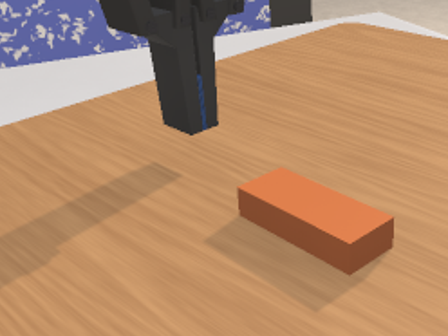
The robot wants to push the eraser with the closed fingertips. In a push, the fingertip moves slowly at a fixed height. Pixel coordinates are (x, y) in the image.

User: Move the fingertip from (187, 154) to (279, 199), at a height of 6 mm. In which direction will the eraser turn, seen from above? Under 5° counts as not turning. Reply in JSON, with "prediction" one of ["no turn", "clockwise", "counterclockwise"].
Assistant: {"prediction": "no turn"}
